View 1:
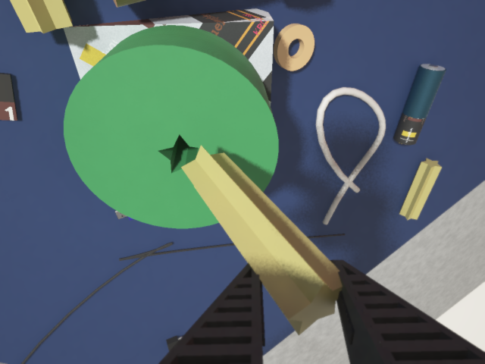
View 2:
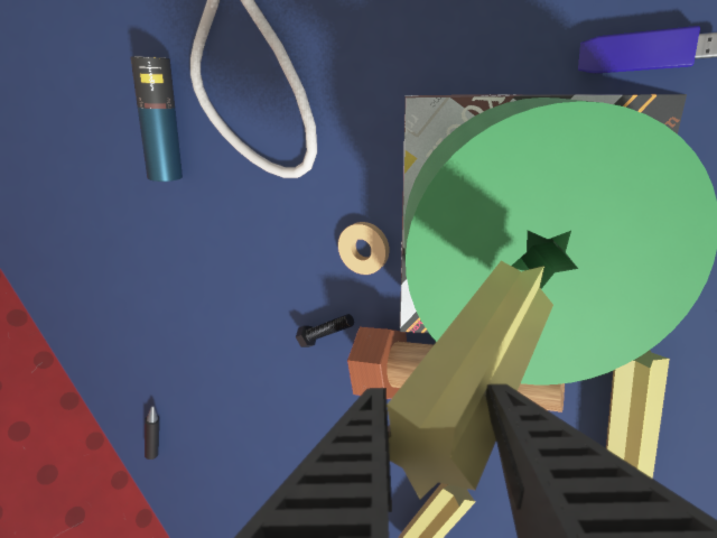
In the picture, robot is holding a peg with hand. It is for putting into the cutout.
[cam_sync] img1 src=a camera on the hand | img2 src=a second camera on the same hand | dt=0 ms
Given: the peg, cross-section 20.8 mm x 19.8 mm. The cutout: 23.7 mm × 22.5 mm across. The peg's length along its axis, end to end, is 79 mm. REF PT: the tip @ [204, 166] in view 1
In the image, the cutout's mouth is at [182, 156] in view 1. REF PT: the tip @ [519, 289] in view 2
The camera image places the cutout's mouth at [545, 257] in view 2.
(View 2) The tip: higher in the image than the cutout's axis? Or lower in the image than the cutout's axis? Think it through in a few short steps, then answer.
Tip at [519, 289], cutout at [545, 257]
Gap along the axis ≈ 16.4 mm
Pushed straight in, it lands at [508, 269]
Its miss has a component of 13.1 px down in the image
Scale that way ≈ 2.7 px/mm
Offset = 13.1 / 2.7 = 4.9 mm
Answer: lower

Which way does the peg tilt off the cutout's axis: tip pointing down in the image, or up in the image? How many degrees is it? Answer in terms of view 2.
up, 1°
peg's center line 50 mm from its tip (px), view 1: [262, 237]
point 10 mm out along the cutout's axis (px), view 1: [180, 167]
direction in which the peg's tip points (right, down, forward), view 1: [-0.48, -0.51, 0.71]
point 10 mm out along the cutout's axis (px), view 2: [554, 268]
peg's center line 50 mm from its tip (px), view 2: [470, 370]
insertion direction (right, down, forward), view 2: [0.08, -0.37, 0.92]
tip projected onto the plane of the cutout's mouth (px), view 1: [205, 147]

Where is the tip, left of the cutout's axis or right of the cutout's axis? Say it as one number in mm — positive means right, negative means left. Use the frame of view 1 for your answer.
10.5

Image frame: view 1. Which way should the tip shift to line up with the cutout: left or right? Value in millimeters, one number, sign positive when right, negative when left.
-10.5
